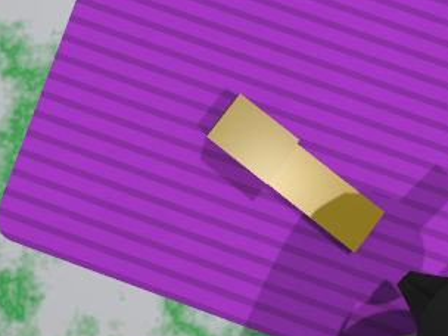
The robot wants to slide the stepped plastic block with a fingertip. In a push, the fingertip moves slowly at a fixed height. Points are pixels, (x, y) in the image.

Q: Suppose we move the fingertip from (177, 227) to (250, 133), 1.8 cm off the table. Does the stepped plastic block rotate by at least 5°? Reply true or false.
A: true
